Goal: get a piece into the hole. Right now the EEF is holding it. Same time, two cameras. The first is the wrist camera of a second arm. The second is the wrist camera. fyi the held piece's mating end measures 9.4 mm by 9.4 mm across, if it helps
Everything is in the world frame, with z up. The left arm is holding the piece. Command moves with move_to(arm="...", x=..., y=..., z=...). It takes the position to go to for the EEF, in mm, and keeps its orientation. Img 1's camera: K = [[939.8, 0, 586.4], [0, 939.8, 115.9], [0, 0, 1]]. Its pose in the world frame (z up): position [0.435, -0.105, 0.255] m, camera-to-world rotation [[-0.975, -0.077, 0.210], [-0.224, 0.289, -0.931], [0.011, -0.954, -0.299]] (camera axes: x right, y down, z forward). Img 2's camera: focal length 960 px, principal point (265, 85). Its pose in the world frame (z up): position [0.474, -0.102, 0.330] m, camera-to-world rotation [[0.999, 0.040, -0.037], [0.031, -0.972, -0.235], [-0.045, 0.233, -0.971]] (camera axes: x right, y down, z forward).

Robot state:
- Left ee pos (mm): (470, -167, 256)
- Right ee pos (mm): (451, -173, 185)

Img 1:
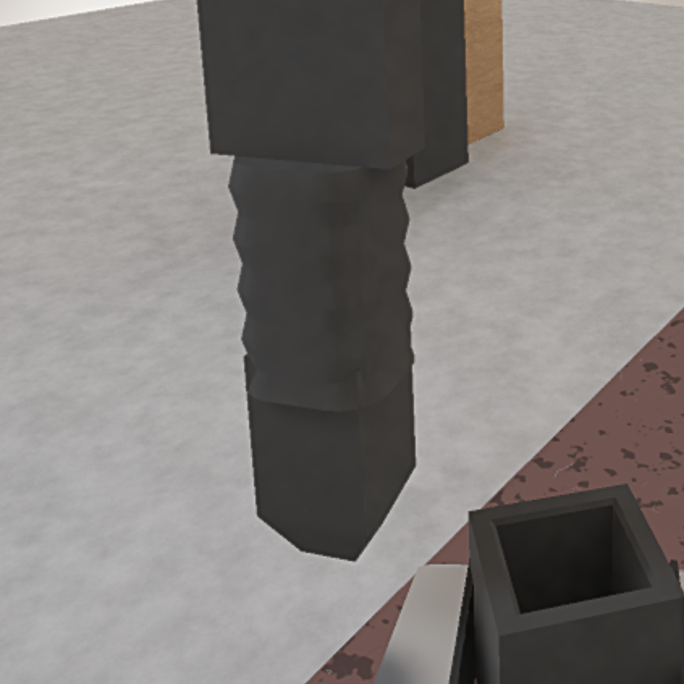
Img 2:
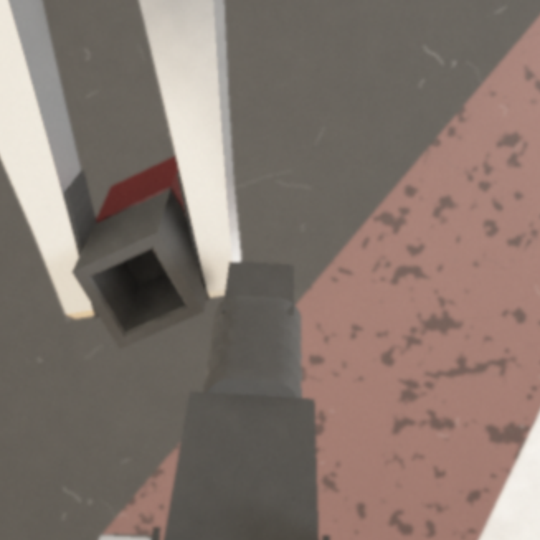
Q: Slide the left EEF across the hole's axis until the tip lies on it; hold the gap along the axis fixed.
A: move_to(arm="left", x=451, y=-171, z=256)
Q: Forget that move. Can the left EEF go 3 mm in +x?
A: move_to(arm="left", x=473, y=-167, z=256)
